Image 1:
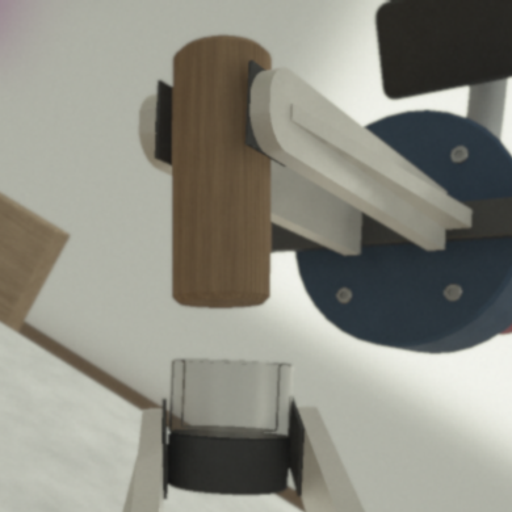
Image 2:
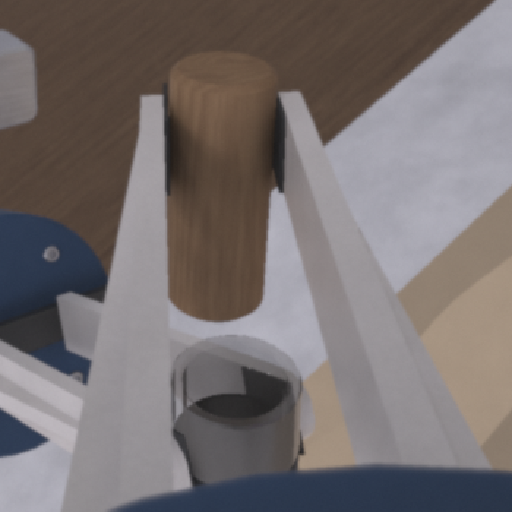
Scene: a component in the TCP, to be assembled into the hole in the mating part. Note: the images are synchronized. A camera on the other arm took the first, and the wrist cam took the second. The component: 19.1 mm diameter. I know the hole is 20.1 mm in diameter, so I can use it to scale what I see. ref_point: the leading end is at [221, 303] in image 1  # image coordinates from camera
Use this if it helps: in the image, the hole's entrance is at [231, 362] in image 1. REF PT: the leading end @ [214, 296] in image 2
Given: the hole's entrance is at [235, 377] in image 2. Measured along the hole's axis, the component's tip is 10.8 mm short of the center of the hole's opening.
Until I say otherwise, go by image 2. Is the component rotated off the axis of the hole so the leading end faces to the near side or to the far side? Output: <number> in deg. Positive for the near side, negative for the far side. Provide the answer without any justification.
0.9

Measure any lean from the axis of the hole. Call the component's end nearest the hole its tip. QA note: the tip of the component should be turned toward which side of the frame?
Right

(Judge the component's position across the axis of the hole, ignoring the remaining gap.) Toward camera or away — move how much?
10.4 mm toward the camera.

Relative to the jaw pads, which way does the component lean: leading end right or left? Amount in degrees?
2.1 degrees left
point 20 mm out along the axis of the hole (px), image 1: [236, 265]
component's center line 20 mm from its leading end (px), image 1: [221, 200]
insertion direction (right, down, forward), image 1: [-0.04, 1.00, 0.01]
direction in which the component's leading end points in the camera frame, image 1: [0.00, 1.00, 0.00]
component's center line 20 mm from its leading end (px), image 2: [218, 207]
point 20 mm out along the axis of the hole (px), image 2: [235, 290]
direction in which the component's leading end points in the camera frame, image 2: [-0.01, 0.93, 0.37]
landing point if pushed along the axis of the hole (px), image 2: [214, 340]
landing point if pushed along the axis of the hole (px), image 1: [218, 359]
